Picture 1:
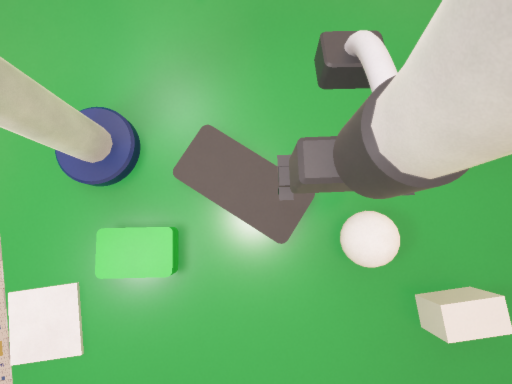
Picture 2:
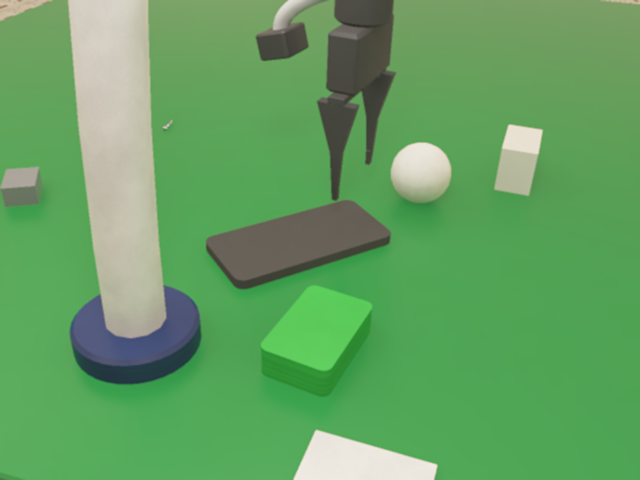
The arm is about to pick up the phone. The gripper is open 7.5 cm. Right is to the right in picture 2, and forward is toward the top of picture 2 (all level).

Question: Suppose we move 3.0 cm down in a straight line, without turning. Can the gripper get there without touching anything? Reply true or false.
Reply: false
